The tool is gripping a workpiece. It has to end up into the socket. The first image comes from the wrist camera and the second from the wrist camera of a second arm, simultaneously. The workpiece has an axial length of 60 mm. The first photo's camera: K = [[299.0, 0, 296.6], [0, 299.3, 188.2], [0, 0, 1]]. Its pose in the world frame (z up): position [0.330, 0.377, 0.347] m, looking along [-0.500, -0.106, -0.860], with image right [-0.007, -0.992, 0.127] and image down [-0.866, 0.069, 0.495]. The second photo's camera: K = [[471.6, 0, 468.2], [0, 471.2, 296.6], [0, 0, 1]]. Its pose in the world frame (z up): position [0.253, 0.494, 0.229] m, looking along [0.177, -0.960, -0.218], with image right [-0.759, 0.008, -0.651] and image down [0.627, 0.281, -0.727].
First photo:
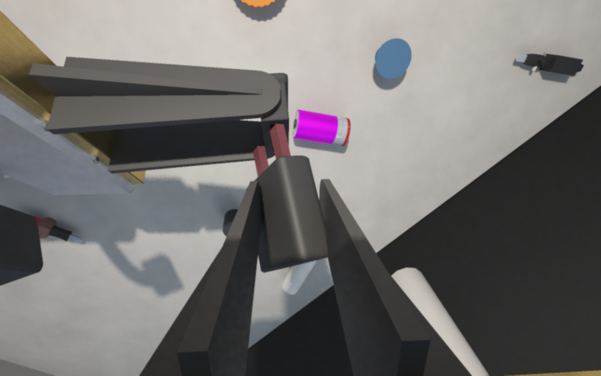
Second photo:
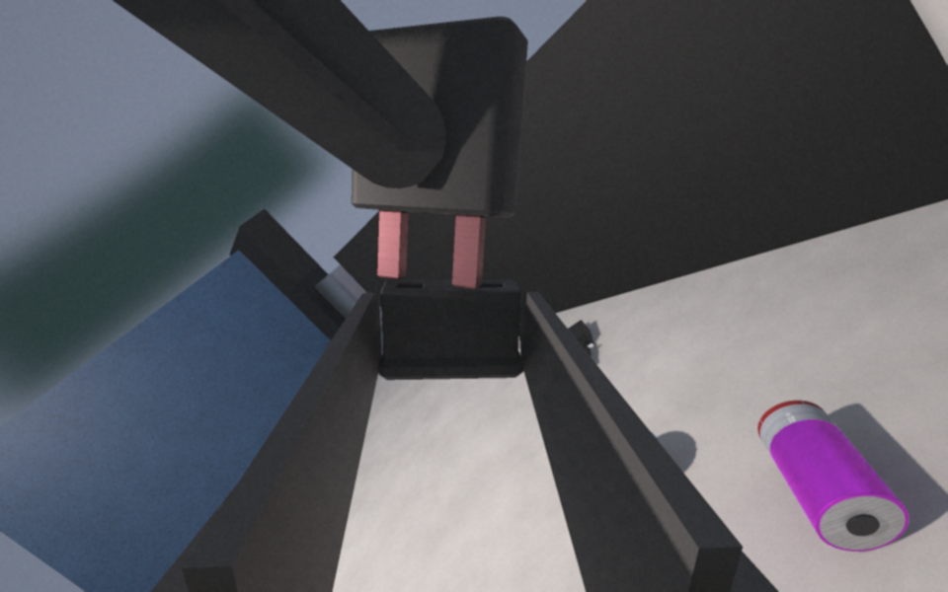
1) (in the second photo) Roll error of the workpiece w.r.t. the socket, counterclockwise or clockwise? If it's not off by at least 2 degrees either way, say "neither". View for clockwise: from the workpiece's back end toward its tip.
clockwise
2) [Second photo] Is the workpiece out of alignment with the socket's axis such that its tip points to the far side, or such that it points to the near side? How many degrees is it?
near side, 7 degrees
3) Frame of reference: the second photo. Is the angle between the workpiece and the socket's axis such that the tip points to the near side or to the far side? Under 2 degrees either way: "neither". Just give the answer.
near side
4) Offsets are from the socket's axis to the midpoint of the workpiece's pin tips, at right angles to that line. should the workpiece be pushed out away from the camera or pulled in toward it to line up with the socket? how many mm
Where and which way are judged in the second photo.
pushed out away from the camera, 4.5 mm
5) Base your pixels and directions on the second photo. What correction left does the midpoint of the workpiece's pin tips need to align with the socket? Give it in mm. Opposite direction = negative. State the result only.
-6.1
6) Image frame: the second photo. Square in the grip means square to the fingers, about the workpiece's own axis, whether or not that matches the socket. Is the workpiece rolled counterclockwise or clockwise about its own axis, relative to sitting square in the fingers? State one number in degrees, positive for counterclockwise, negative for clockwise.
-27
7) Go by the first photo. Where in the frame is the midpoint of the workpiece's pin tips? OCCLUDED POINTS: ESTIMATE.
(266, 138)
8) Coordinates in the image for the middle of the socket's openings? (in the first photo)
(276, 139)
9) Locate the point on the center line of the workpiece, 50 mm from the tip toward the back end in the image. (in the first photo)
(289, 242)
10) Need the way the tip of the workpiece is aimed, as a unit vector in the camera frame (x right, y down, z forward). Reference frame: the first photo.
[-0.22, -0.94, 0.25]
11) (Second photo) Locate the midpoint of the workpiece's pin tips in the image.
(428, 282)
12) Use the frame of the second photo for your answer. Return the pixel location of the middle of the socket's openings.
(450, 285)
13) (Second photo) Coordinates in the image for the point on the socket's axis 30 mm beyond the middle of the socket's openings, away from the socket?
(450, 171)
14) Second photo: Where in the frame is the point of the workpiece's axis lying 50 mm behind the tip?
(437, 78)
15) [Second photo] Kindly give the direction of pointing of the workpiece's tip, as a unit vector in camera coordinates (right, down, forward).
[-0.06, 0.99, 0.16]
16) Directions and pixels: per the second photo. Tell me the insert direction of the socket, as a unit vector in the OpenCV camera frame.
[-0.01, 0.96, 0.28]
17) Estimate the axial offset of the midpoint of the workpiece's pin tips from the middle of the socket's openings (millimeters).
2.1 mm
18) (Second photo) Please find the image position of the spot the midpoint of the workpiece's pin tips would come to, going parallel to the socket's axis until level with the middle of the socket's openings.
(428, 289)
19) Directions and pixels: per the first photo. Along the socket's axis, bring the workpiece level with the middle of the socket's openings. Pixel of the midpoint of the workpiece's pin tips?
(266, 134)
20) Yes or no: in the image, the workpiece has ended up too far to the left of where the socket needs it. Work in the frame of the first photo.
Yes
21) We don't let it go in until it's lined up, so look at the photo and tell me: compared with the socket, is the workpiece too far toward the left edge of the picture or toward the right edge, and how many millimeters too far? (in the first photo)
Toward the left edge, 4.6 mm
